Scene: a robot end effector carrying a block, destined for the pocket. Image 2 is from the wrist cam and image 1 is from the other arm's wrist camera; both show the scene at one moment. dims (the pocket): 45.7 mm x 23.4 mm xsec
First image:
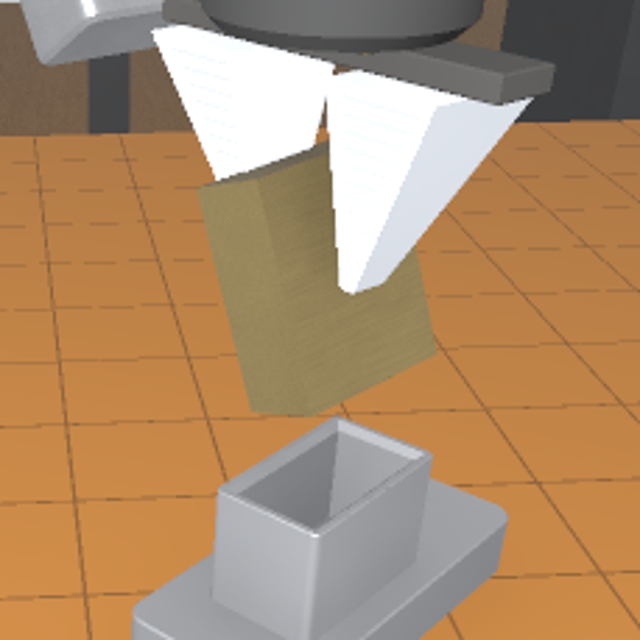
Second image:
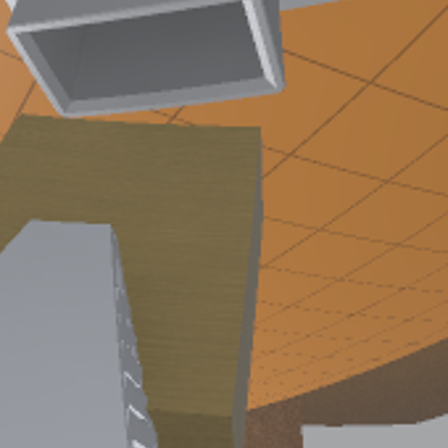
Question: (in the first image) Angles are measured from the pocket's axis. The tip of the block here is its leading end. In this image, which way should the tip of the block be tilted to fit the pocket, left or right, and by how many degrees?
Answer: Left, 18 degrees
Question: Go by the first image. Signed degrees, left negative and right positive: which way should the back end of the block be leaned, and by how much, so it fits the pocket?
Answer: +18°
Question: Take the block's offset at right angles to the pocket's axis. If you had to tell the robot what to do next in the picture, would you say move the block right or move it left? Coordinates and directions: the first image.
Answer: I'd say move it left.
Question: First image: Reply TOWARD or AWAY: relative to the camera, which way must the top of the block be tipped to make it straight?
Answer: TOWARD
